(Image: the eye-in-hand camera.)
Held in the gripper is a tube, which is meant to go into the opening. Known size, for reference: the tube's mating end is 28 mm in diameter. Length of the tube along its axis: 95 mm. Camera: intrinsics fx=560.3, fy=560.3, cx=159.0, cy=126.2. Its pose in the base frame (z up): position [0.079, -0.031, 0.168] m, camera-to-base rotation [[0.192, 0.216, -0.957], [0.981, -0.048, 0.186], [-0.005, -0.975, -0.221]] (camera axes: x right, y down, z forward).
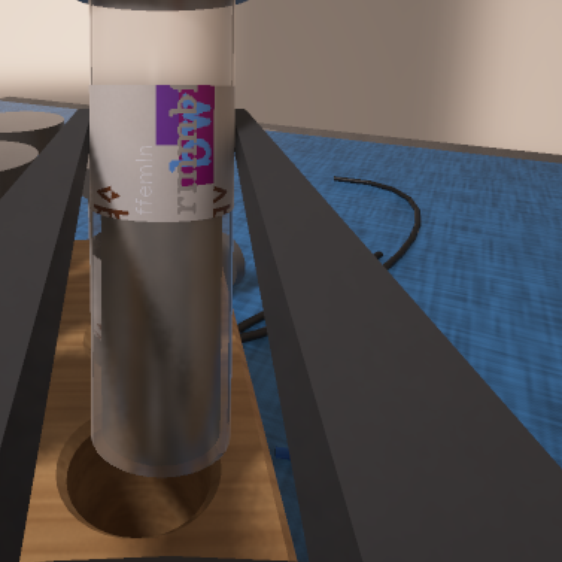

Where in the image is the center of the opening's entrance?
(138, 462)
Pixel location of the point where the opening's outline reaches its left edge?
(66, 464)
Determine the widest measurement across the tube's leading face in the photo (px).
125
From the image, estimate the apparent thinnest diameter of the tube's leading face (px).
77
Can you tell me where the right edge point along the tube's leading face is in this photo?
(222, 433)
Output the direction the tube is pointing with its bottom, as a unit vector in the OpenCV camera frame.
[0.00, 1.00, 0.07]
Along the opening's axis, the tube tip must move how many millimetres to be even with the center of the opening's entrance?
6 mm
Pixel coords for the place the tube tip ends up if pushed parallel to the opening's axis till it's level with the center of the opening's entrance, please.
(161, 460)
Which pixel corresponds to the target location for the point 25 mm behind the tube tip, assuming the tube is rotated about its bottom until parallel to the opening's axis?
(160, 323)
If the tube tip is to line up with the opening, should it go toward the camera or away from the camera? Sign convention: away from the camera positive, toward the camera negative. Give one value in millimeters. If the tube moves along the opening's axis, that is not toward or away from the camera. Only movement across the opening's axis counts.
-1
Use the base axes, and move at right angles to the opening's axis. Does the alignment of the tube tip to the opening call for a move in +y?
no
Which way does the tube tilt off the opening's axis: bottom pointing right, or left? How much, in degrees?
1° left
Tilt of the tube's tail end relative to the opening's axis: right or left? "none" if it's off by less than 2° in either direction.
none
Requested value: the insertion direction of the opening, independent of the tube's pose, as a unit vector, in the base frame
[0.00, 0.00, -1.00]
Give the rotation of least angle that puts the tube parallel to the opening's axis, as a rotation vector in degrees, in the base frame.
[2, 9, 0]
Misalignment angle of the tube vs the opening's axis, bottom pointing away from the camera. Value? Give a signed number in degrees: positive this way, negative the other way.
-9
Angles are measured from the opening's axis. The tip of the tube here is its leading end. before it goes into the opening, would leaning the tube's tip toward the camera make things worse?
yes
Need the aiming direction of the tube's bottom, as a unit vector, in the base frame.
[0.15, -0.04, -0.99]
